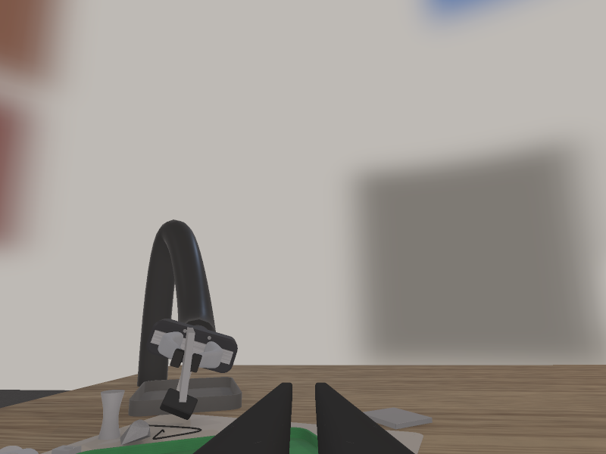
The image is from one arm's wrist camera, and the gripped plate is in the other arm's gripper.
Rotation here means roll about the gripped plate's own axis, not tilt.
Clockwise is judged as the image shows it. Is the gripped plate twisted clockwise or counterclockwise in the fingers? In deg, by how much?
counterclockwise, 12°

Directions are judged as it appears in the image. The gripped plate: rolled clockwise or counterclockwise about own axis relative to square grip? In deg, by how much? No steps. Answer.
counterclockwise, 12°

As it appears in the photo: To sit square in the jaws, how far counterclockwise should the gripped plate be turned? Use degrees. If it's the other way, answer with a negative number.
-12

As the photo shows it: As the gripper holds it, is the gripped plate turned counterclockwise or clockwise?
counterclockwise
